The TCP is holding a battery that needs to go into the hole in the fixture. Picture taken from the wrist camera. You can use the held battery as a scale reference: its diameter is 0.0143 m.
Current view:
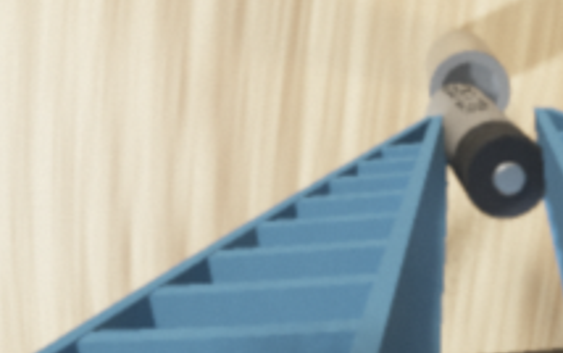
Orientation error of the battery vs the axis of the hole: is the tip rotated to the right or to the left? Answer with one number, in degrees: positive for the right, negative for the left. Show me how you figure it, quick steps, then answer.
Tip at (457, 117)
50 mm back along its center line: (508, 177)
If it were straight, that would be at (476, 181)
The difference has a component of 31.8 px to the right
At about 6.33 px/mm, that's 31.8 / 6.33 = 5.0 mm
Its rear end leans asin(5.0 / 50) = 6° that way, so its tip points to the left
So: -6
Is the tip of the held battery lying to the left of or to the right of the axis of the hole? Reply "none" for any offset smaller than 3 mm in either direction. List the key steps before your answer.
Tip at (457, 117), hole at (470, 91)
Gap along the axis ≈ 36.6 mm
Pushed straight in, it lands at (449, 87)
Its miss has a component of 21.0 px to the left
Scale that way ≈ 3.96 px/mm
Offset = 21.0 / 3.96 = 5.3 mm
So: Left
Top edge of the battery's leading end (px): (457, 83)
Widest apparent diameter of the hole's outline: 59 px
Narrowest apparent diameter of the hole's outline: 57 px
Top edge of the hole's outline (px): (469, 62)
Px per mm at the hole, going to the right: 4.0
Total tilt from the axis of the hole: 6°
